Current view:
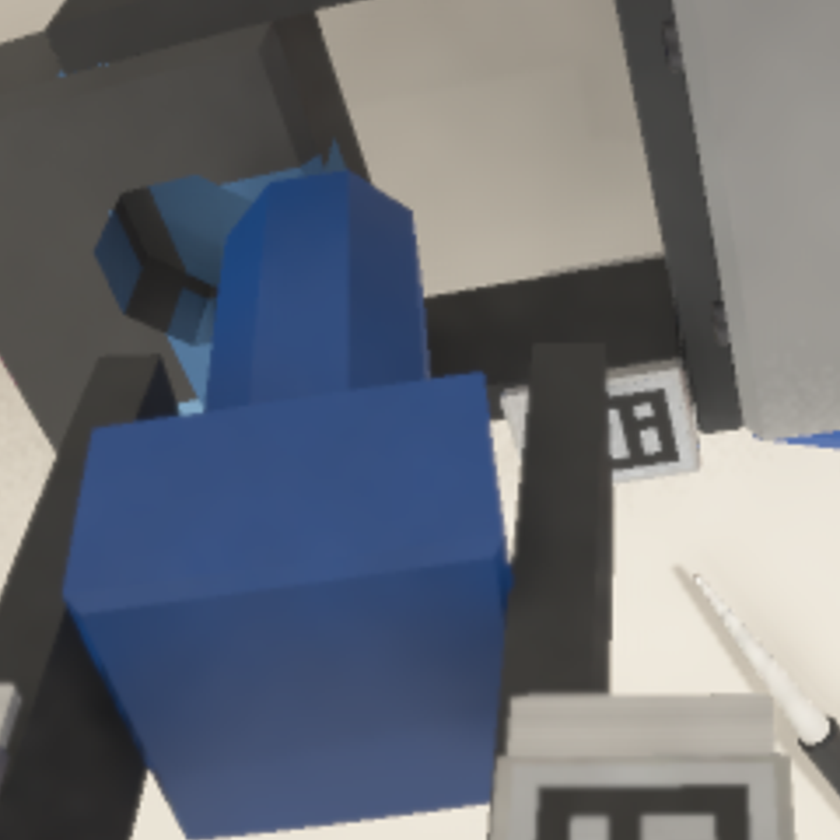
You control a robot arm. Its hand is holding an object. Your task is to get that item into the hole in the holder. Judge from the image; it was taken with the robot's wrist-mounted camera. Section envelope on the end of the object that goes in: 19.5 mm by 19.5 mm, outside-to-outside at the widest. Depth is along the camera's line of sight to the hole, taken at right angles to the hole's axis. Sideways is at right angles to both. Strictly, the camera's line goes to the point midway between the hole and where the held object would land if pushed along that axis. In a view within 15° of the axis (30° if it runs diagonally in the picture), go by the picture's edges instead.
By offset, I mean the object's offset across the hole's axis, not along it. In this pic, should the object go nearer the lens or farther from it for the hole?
Farther
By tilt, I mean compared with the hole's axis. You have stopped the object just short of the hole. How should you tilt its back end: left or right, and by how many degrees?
Left, 6°
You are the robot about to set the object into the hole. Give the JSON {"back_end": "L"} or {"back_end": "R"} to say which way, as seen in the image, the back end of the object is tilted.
{"back_end": "R"}
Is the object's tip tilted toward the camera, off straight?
No.
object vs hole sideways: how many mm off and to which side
13 mm, right
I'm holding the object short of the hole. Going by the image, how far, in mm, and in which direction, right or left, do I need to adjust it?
13 mm, left
